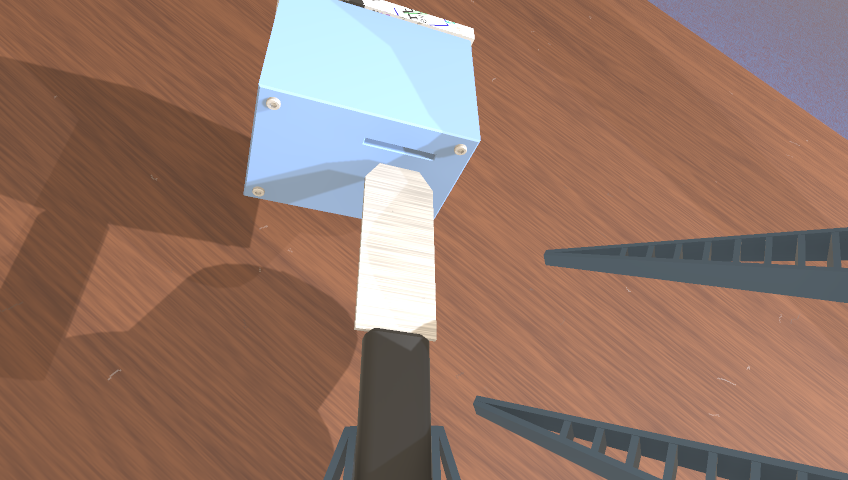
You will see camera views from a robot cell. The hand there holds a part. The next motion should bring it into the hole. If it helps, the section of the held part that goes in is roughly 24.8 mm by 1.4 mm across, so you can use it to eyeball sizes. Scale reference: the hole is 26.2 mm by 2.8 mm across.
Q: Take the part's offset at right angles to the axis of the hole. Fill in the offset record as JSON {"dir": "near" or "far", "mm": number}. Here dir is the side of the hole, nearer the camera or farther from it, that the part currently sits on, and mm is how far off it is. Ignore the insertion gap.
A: {"dir": "far", "mm": 6}

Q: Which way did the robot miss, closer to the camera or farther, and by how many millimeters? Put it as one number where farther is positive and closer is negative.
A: +6 mm

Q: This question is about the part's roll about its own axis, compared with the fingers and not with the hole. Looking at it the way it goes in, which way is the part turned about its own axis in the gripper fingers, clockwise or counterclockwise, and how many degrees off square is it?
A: 18° clockwise

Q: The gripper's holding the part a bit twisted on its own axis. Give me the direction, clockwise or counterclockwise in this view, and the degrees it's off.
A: Clockwise, 18°
